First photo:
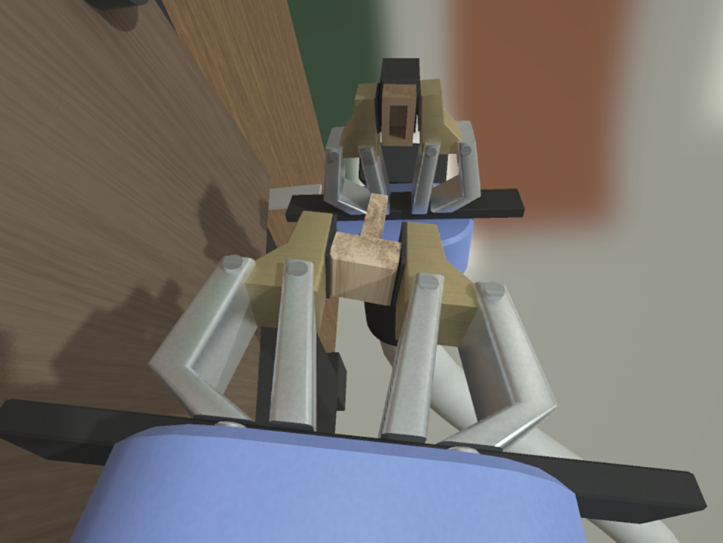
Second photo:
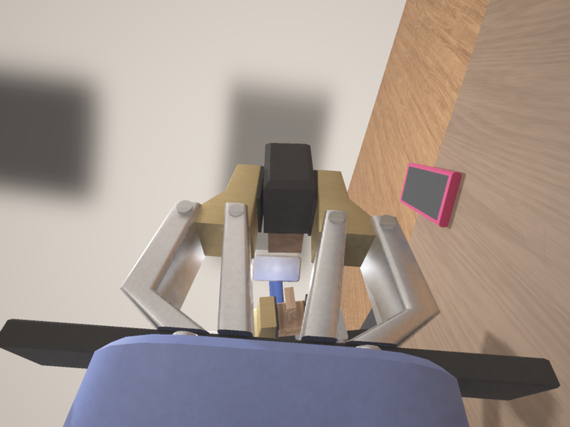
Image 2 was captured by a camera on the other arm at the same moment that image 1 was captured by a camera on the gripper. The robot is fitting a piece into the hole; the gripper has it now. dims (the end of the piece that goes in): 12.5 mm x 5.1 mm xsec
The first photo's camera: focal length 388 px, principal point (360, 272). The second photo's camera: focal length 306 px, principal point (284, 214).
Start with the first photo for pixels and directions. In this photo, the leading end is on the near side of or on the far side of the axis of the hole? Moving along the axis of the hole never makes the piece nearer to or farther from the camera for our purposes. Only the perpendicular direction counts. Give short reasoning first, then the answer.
Leading end at (377, 210), hole at (397, 123)
Gap along the axis ≈ 52.5 mm
Pushed straight in, it lands at (385, 126)
Its miss has a component of 4.4 px to the far side
Scale that way ≈ 2.36 px/mm
Offset = 4.4 / 2.36 = 1.9 mm
Final answer: far side
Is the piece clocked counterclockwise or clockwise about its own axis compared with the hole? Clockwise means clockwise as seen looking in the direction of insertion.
clockwise
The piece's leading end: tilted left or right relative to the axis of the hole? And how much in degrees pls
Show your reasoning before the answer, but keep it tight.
Leading end at (377, 210)
30 mm back along its center line: (361, 282)
If it were straight, that would be at (371, 282)
The difference has a component of 10.5 px left
At about 3.76 px/mm, that's 10.5 / 3.76 = 2.8 mm
Its back end leans asin(2.8 / 30) = 5° that way, so its leading end points right
Final answer: right, 5°
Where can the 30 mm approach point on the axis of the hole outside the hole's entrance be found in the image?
(396, 165)
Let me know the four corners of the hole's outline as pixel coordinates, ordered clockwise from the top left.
(389, 105), (407, 105), (405, 139), (388, 139)
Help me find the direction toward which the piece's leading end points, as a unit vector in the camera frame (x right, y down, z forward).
[0.18, -0.74, 0.64]
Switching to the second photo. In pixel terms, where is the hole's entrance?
(284, 232)
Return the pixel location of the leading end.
(289, 297)
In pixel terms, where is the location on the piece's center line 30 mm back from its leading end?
(291, 321)
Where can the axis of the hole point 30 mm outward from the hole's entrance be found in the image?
(281, 271)
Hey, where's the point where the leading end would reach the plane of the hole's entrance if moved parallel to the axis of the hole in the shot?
(296, 236)
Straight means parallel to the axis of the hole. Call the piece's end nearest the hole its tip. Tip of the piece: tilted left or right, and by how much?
Left by 5°
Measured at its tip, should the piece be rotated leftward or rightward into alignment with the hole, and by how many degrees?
Rightward, 5°
